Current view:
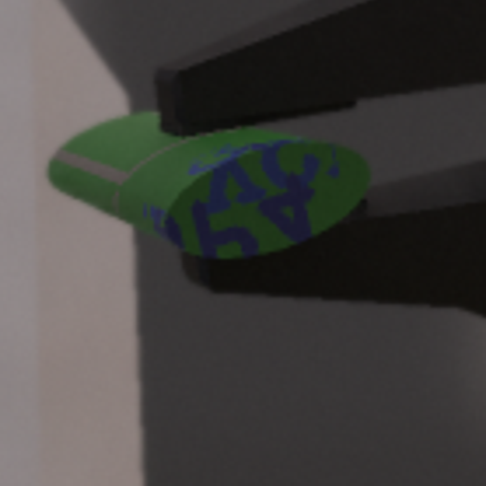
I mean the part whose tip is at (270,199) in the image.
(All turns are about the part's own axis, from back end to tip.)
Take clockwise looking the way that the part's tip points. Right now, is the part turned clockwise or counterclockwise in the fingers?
clockwise

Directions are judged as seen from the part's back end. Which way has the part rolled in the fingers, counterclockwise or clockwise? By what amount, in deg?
6° clockwise

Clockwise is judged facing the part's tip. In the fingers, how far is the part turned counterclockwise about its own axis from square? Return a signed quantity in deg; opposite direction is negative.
6

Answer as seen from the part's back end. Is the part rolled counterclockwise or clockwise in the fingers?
clockwise
